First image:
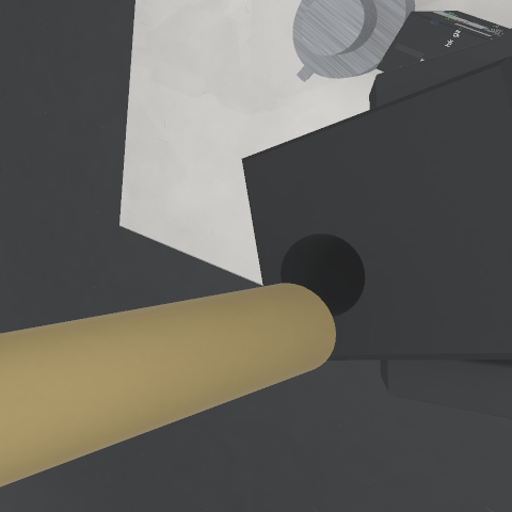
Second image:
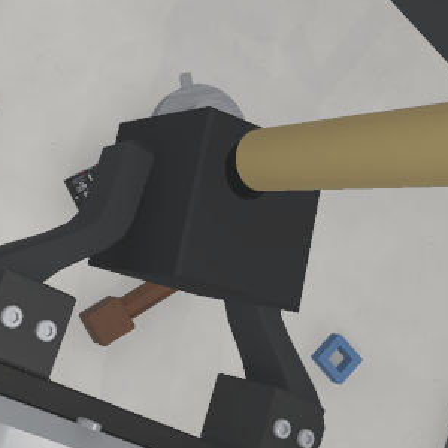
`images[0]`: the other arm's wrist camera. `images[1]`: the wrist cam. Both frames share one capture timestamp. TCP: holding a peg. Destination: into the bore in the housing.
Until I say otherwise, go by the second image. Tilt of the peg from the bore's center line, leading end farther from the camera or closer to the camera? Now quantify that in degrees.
farther, 4 degrees
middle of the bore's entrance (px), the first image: (320, 275)
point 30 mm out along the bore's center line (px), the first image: (184, 283)
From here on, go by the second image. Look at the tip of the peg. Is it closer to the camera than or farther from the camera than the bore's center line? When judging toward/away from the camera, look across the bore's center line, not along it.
closer
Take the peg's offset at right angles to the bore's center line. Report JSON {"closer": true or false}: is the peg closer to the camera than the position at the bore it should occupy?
{"closer": true}
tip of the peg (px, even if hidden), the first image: (291, 326)
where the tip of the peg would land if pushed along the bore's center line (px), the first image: (332, 320)
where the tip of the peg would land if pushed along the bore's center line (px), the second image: (223, 163)
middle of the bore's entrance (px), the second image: (248, 170)
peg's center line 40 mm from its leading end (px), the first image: (61, 389)
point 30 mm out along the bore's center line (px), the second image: (368, 162)
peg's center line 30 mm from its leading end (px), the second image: (385, 149)
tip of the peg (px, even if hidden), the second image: (259, 160)
